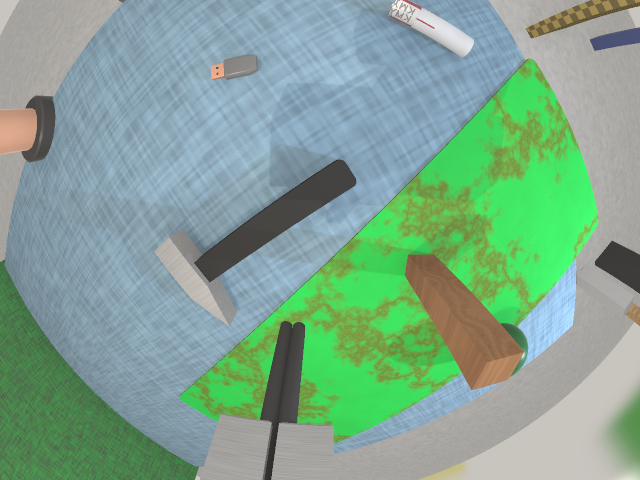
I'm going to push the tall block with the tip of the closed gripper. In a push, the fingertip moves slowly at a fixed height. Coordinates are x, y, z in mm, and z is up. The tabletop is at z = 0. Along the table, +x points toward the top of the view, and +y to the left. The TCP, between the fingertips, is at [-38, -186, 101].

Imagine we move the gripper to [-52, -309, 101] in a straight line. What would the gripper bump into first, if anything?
The tall block
